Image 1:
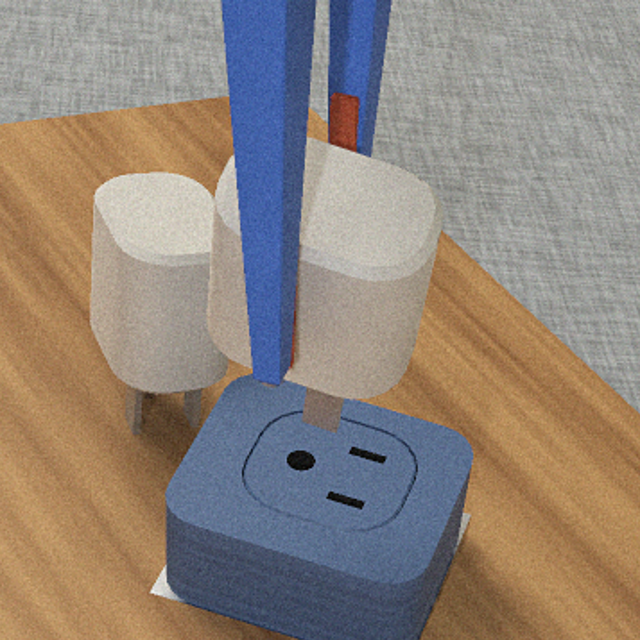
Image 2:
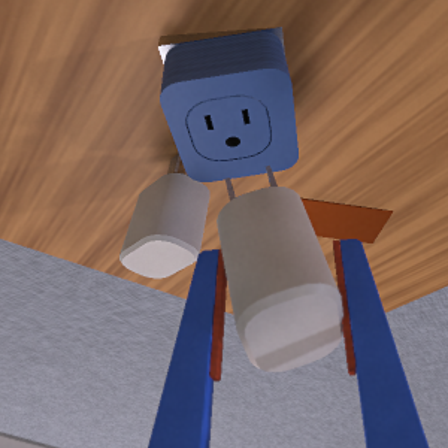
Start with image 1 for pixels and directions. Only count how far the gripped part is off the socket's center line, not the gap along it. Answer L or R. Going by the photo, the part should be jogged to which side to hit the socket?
R
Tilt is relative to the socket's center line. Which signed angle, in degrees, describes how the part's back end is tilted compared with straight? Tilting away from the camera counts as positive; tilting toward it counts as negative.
-10°
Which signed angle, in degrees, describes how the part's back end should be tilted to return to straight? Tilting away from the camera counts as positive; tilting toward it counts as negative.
+10°
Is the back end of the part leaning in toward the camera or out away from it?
toward
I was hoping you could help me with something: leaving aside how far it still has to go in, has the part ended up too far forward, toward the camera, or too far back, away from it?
forward
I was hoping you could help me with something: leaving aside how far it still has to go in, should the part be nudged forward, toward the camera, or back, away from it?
back
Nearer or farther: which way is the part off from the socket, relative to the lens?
Nearer
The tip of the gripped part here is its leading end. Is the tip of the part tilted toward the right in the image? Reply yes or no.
no
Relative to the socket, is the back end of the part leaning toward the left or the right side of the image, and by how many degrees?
Toward the right side, 3 degrees
